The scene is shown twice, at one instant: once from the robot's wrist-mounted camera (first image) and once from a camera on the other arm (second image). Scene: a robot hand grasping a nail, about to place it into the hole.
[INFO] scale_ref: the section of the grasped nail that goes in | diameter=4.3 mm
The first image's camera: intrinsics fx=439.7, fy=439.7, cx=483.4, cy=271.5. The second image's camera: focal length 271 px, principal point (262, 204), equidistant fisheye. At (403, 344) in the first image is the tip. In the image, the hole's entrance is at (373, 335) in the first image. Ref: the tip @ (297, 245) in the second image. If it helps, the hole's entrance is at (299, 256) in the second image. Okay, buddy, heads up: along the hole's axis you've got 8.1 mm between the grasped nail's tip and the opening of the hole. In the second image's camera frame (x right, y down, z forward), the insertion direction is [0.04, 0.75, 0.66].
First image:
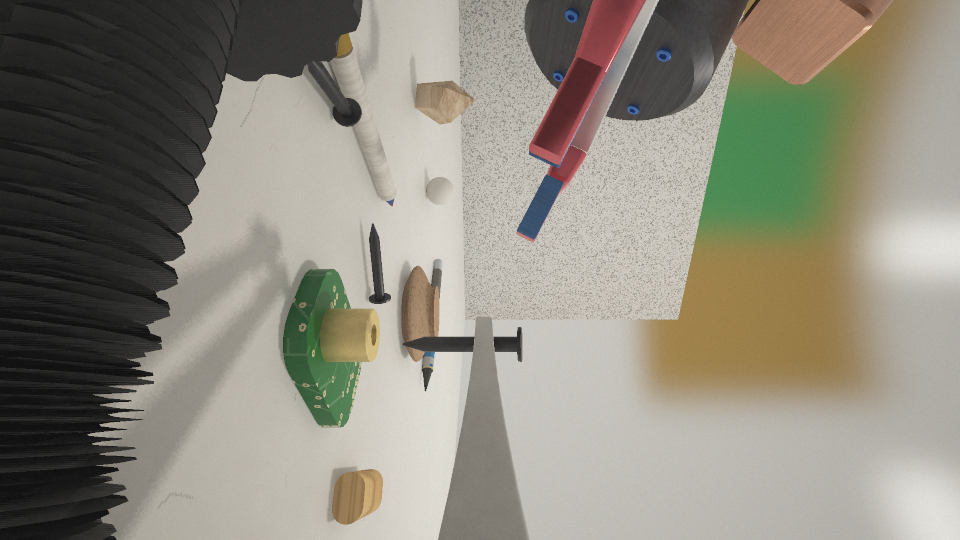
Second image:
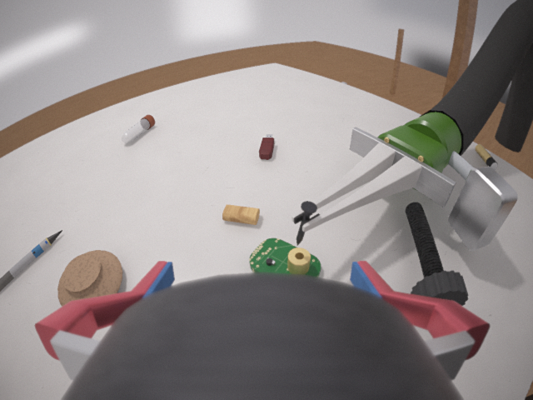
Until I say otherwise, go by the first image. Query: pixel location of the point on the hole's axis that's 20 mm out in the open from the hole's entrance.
(443, 335)
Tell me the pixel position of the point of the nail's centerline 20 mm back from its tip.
(471, 344)
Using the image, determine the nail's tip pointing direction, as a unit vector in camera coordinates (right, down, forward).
[-0.99, 0.02, 0.14]
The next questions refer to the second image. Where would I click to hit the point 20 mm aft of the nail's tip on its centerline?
(304, 224)
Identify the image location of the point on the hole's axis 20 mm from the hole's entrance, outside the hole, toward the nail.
(301, 236)
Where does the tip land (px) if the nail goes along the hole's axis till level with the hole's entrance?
(296, 253)
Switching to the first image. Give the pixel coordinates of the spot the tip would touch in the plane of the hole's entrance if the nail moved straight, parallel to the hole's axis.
(375, 344)
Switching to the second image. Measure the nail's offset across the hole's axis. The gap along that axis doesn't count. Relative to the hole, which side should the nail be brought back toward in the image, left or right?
Right
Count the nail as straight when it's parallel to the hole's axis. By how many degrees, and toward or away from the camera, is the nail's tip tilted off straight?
1.6 degrees, toward the camera.
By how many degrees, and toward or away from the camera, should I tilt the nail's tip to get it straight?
1.6 degrees, away from the camera.
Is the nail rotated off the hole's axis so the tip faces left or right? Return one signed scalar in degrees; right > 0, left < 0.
-8.1
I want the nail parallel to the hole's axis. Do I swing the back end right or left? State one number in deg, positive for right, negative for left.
-8.1
